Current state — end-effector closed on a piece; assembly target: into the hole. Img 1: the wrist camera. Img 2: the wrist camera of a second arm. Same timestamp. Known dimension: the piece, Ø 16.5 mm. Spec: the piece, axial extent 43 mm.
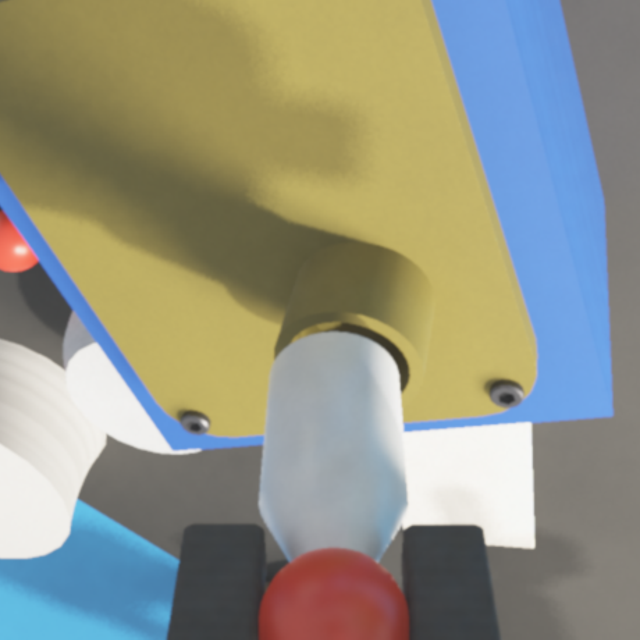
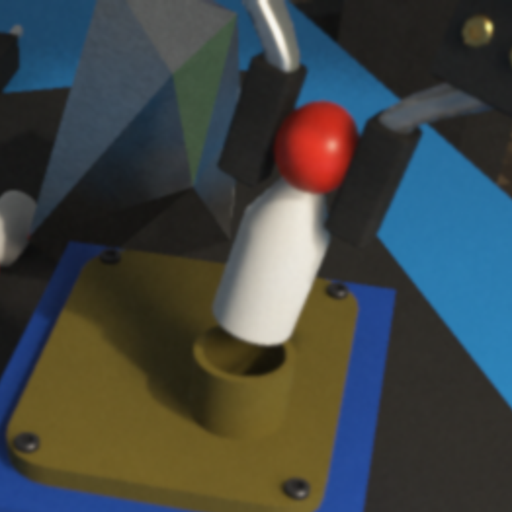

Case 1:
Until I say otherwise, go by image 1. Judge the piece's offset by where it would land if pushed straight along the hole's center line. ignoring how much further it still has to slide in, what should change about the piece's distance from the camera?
make it farther

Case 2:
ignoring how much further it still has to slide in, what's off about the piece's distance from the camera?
it's too close

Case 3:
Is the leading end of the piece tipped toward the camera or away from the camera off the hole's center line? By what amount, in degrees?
away, 8.0°

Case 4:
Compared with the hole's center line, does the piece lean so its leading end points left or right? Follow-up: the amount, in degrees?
left, 9.6°

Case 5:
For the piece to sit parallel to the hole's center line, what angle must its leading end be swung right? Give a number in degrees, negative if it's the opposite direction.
9.6
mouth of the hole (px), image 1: (347, 367)
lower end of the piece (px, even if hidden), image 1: (333, 379)
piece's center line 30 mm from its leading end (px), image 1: (333, 580)
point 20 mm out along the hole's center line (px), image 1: (318, 491)
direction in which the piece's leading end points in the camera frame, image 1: [0.00, -0.58, 0.82]
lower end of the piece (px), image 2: (251, 320)
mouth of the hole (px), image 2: (244, 351)
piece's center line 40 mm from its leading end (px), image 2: (327, 121)
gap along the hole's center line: 5 mm
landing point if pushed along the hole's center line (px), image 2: (248, 342)
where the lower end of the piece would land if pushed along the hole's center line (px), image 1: (341, 350)
